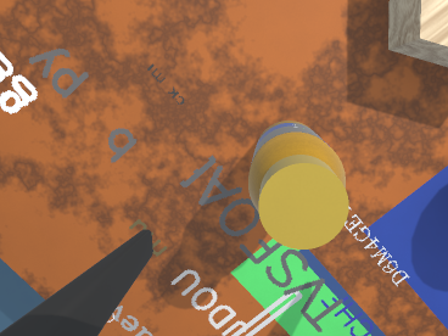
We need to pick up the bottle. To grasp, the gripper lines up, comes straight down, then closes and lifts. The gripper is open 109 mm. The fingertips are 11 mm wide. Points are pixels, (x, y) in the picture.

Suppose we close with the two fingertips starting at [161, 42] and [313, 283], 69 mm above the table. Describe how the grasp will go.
A finger catches its edge, and pushes it aside.
